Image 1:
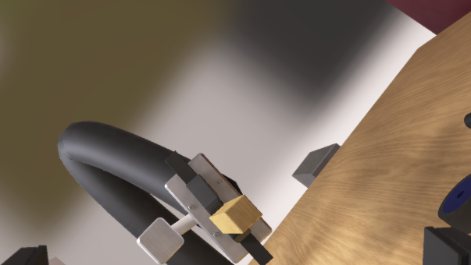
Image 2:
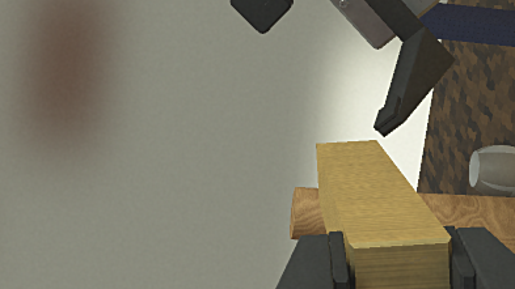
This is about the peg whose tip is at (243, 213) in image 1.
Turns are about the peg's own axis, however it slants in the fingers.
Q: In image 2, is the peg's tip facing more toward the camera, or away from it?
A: Away

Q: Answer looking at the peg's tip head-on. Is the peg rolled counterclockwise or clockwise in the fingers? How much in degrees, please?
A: Clockwise, 0.1°
